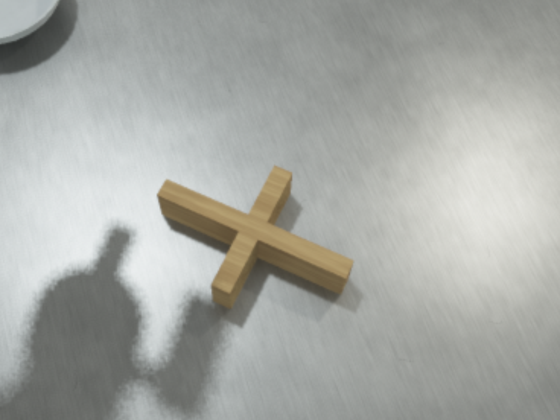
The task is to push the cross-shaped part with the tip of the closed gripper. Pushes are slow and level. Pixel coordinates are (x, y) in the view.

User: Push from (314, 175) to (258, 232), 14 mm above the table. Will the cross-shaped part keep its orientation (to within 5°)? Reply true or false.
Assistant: false
